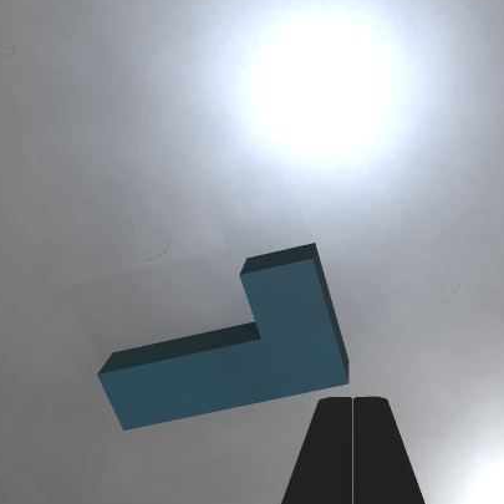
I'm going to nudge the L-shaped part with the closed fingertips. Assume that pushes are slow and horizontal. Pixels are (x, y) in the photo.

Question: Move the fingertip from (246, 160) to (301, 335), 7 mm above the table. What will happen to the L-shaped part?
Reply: It slides, and turns clockwise by about 25° (seen from above).
